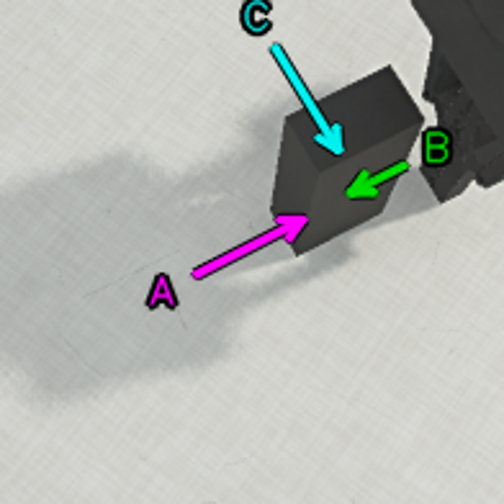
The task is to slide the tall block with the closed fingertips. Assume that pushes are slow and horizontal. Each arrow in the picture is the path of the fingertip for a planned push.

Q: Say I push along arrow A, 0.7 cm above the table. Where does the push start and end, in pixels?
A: From (196, 274) to (302, 219)

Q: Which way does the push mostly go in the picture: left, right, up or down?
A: right

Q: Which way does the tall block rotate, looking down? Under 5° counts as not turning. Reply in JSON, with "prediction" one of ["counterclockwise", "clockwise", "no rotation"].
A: {"prediction": "no rotation"}
